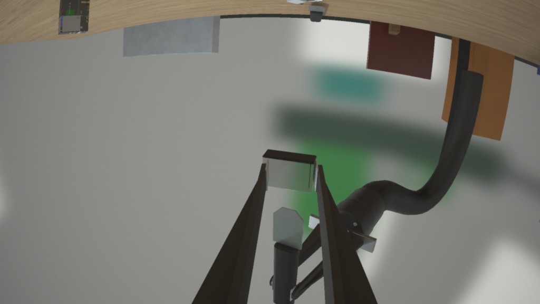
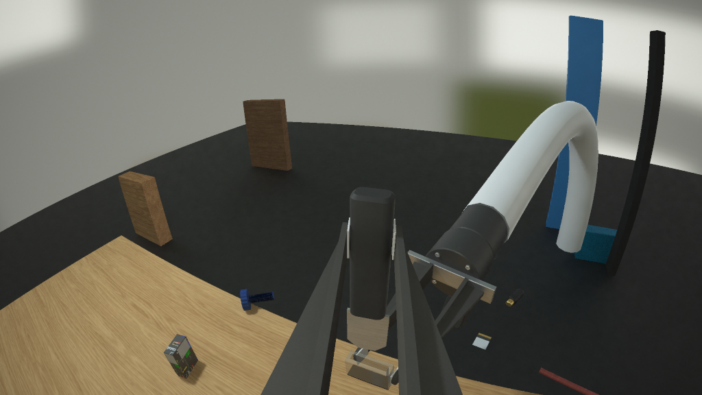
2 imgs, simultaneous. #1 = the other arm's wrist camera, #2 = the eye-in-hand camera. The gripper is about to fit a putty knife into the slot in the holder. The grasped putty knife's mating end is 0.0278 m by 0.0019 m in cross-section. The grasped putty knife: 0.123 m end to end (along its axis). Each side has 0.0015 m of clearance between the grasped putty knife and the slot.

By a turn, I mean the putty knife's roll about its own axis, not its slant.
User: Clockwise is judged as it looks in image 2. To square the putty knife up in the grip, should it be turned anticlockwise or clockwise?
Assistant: anticlockwise

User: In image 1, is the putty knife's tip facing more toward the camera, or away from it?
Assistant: toward
